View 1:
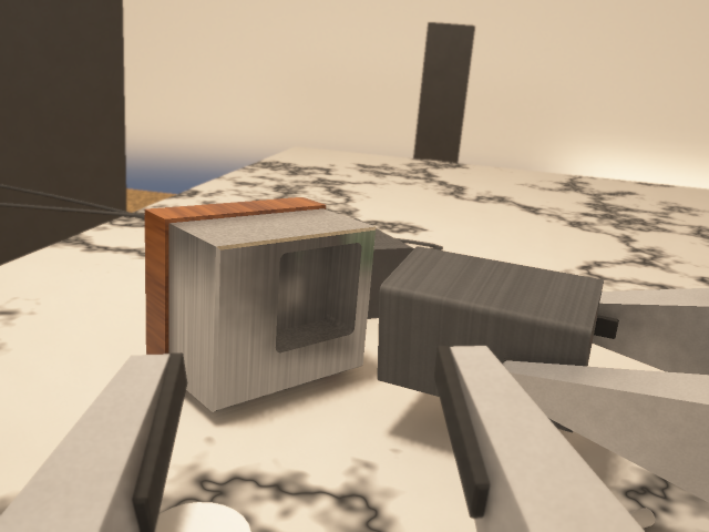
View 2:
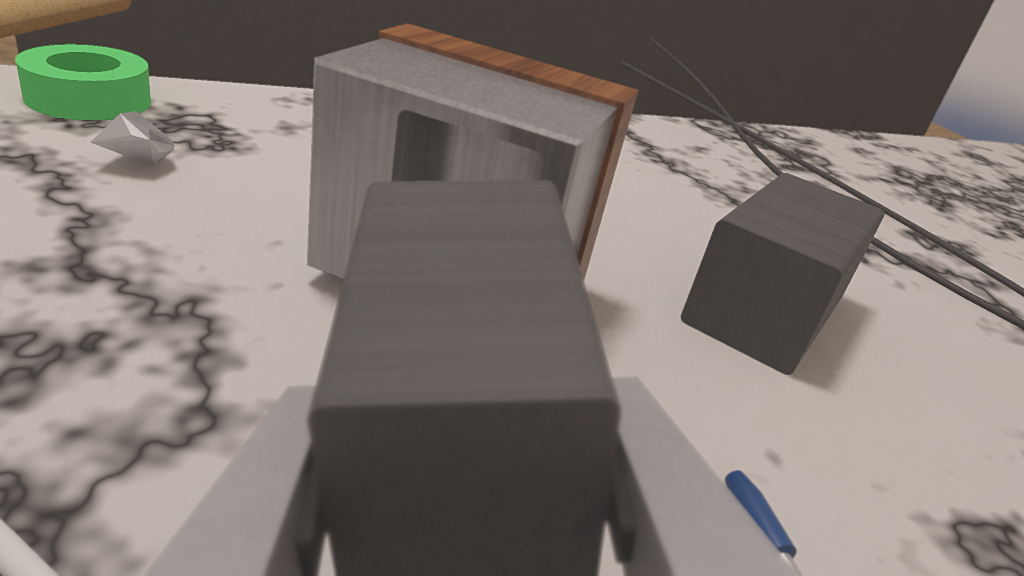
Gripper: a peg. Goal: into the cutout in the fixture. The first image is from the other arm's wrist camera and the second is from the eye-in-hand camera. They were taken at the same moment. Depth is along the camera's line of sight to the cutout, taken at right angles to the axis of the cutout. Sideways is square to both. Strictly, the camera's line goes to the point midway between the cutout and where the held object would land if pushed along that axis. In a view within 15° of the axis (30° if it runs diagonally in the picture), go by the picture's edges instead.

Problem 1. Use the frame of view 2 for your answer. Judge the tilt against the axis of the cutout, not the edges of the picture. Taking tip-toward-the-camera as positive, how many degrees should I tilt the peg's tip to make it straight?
15 degrees
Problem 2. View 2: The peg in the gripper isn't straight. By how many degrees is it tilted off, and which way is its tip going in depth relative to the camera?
15°, tip away from the camera
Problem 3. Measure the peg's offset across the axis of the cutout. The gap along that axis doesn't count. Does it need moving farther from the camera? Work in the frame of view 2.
Yes.
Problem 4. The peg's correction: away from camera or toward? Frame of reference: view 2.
Away from the camera.
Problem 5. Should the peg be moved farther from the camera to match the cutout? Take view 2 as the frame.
Yes
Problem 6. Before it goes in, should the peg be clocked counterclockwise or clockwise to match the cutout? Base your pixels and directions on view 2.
clockwise
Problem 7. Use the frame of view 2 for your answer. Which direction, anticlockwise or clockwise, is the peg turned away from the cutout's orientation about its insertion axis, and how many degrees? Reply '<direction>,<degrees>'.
anticlockwise,10
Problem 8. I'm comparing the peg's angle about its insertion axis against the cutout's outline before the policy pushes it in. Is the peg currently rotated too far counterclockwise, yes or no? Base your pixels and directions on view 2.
Yes.
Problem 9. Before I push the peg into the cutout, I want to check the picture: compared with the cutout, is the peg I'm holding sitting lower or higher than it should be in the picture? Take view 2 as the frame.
lower
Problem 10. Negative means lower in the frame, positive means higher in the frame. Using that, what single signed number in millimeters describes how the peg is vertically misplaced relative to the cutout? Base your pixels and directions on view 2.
-11.4 mm
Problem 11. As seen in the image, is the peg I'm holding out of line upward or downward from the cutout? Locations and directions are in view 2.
downward
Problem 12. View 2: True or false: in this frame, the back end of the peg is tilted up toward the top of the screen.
False
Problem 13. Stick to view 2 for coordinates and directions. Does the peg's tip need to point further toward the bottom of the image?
Yes
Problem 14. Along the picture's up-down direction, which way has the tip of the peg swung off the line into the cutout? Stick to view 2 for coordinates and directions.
Upward
